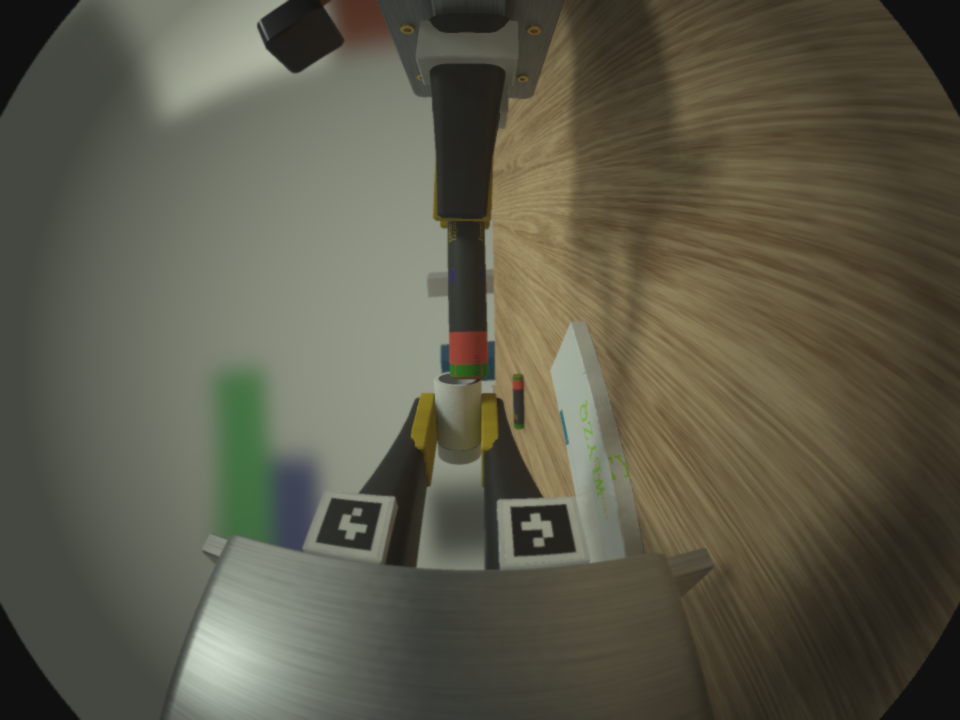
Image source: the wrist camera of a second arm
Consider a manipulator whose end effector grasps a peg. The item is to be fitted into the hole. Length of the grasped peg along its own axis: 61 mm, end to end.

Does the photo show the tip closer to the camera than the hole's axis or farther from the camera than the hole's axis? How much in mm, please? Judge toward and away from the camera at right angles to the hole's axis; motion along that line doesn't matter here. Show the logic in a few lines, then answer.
Tip at (469, 377), hole at (457, 378)
Gap along the axis ≈ 1.2 mm
Pushed straight in, it lands at (469, 381)
Its miss has a component of 3.2 px closer to the camera
Scale that way ≈ 0.96 px/mm
Offset = 3.2 / 0.96 = 3.3 mm
Answer: Closer, 3.3 mm
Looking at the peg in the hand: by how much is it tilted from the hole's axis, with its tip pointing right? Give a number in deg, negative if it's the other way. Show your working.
Tip at (469, 377)
50 mm back along its center line: (465, 224)
If it were straight, that would be at (468, 216)
The difference has a component of 2.2 px left
At about 3.2 px/mm, that's 2.2 / 3.2 = 0.7 mm
Its back end leans asin(0.7 / 50) = 1° that way, so its tip points right
Answer: 1
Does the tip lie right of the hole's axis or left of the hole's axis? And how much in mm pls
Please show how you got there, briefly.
Tip at (469, 377), hole at (457, 378)
Gap along the axis ≈ 1.2 mm
Pushed straight in, it lands at (469, 381)
Its miss has a component of 11.5 px right
Scale that way ≈ 3.08 px/mm
Offset = 11.5 / 3.08 = 3.7 mm
Answer: Right, 3.7 mm
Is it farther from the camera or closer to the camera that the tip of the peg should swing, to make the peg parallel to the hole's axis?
Farther
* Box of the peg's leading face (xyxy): [452, 375, 485, 379]
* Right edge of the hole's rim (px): (477, 377)
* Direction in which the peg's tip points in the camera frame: [0.02, 1.00, 0.06]
